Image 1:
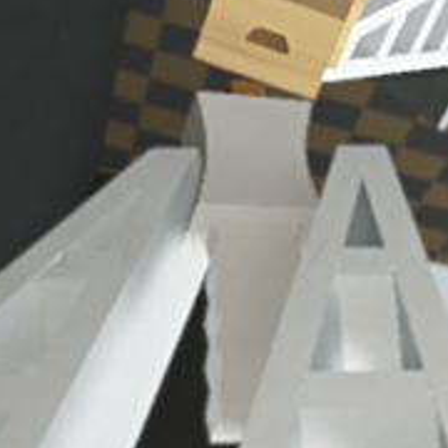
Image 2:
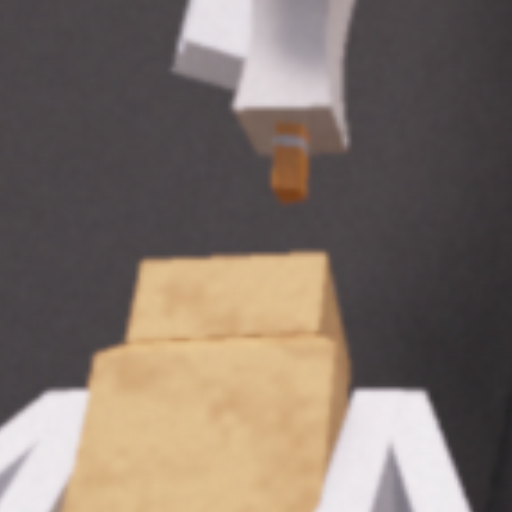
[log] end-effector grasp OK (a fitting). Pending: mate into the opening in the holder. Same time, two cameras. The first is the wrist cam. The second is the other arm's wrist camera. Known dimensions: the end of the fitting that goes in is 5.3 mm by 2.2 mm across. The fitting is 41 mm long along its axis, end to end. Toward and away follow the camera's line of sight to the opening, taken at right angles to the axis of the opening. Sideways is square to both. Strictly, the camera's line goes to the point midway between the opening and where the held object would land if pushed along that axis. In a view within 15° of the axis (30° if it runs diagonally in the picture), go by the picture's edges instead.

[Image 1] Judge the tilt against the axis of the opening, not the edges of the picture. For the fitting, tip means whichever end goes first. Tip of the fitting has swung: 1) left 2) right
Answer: 1
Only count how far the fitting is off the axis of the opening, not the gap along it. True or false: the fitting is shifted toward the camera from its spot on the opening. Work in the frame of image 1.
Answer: True
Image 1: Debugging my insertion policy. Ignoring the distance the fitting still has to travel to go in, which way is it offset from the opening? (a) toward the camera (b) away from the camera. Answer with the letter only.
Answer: a
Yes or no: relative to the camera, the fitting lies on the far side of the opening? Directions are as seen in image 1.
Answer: No
